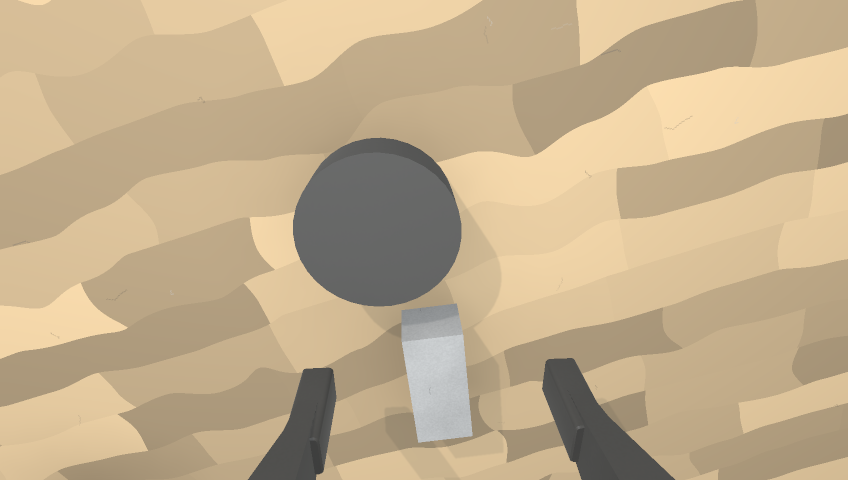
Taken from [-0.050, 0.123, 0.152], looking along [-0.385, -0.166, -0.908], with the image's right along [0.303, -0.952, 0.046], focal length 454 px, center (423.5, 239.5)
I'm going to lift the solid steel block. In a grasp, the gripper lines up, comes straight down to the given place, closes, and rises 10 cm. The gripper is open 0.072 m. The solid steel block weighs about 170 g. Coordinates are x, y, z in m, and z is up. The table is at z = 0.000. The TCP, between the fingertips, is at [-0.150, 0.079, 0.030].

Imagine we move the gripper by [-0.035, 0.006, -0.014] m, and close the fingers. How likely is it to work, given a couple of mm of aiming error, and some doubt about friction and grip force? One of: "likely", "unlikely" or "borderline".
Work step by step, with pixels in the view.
Open fingertips: [305, 420] and [485, 412]
Their height above the table: 0.015 m
Way in: clear.
The fingers overlap it by 0.005 m from their tips.
Width at the pads: 0.024 m
Once gripped, the pads press on it about 5° from head-on.
Weight: about 170 g
Center of mass: [437, 373], 0.017 m horizontally from the middle of where it's gripped
The pads can hold that.
Answer: likely
